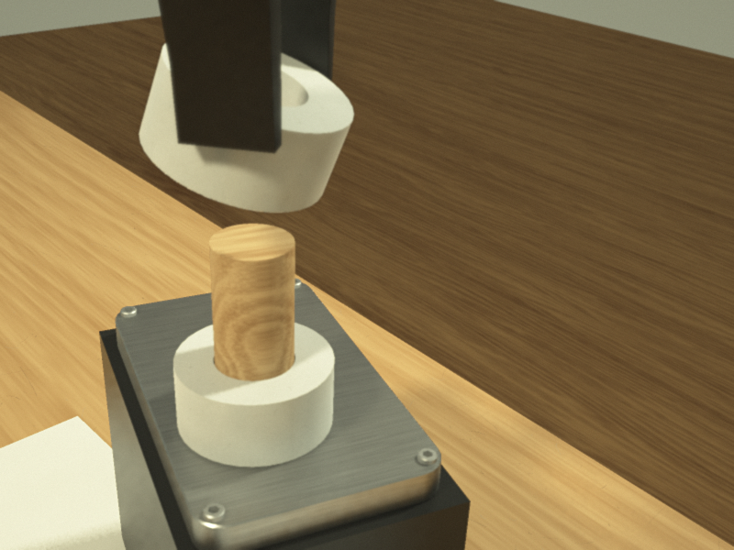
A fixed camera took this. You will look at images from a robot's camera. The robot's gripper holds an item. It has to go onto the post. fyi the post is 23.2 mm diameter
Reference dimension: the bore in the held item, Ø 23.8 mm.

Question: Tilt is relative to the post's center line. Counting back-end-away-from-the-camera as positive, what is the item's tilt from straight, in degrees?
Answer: -7 degrees
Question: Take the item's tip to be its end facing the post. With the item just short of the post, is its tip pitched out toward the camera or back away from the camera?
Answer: Back away from the camera
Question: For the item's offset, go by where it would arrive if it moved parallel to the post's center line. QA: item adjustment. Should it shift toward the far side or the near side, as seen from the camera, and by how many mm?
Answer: Far side, 12.8 mm
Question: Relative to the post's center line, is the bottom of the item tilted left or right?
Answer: Left
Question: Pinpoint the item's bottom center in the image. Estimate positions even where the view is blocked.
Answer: (233, 158)
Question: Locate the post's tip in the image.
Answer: (252, 241)
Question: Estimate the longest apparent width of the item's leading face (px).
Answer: 192
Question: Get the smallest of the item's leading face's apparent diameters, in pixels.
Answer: 85
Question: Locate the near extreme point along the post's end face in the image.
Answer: (253, 260)
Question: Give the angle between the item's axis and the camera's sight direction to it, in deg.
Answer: 64
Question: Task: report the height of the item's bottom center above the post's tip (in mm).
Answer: 28.8
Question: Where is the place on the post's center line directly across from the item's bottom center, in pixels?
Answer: (250, 141)
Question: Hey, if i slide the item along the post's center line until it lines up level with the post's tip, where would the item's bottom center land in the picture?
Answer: (237, 263)
